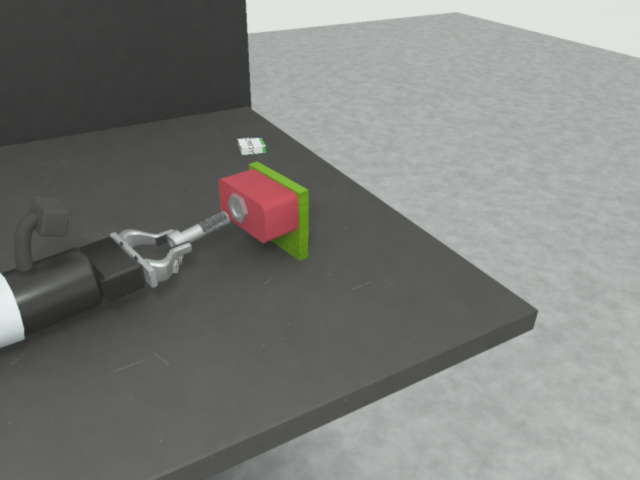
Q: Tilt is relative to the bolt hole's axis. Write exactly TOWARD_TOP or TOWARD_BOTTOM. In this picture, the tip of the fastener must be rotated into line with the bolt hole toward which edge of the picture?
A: TOWARD_BOTTOM
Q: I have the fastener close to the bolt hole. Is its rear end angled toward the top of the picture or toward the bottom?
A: Bottom
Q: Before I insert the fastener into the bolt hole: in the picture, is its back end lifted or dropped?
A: Dropped
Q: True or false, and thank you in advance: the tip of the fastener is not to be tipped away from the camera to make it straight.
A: False
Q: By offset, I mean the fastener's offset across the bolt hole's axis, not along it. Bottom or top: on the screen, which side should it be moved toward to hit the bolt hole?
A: top
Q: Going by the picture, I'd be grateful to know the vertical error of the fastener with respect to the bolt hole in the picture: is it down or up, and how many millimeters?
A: Down, 5.2 mm
